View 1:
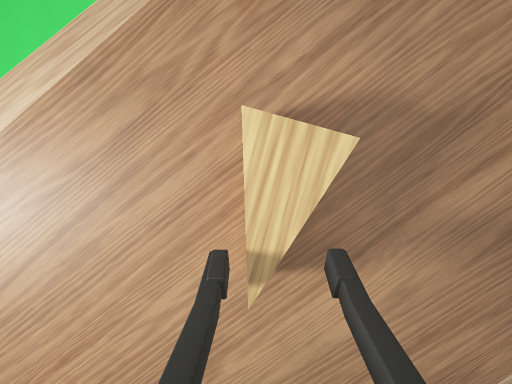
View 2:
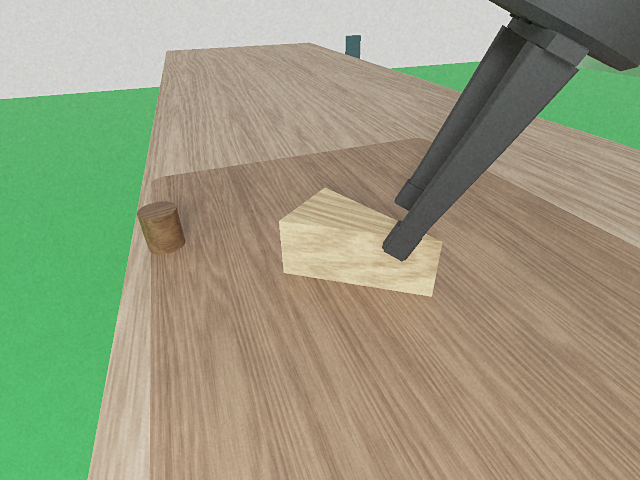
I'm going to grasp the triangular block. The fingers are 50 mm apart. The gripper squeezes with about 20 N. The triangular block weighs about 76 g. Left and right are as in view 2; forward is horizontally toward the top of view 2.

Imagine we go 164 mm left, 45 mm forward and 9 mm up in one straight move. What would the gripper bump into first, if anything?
The triangular block
